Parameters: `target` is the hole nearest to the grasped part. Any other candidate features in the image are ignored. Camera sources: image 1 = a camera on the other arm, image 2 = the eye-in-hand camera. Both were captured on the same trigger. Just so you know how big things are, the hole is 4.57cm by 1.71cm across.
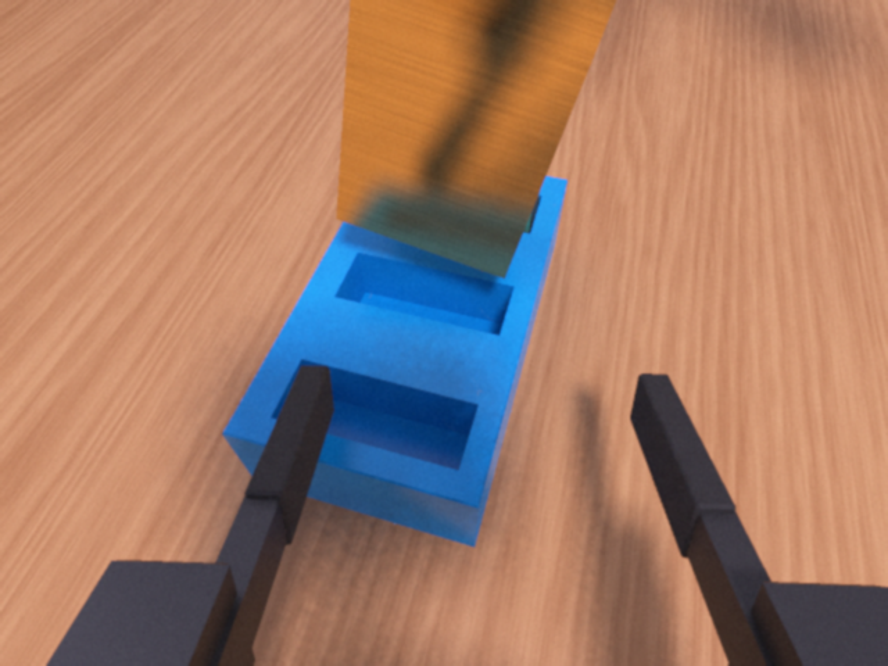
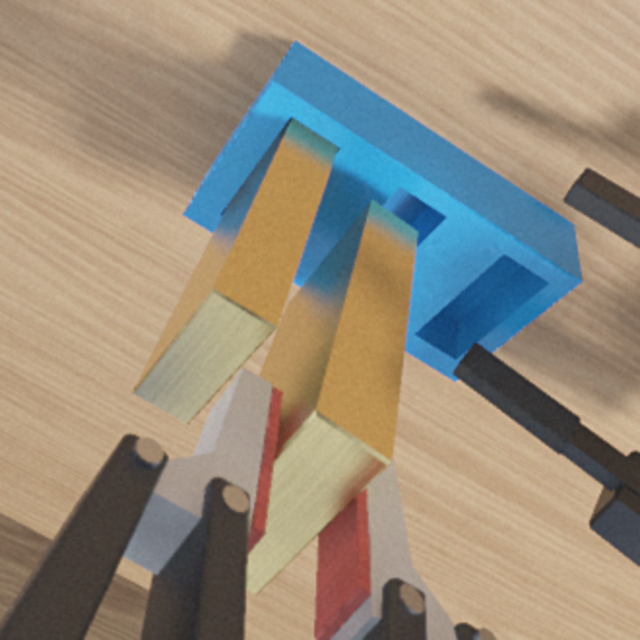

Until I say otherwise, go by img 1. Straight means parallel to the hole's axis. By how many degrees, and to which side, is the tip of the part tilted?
12° to the left
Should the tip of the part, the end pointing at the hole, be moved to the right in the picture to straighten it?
Yes
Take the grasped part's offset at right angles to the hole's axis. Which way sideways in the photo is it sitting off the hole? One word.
right
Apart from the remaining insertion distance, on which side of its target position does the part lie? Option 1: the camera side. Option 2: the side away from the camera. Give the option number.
2
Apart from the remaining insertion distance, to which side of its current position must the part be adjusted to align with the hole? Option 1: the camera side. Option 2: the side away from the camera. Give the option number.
1
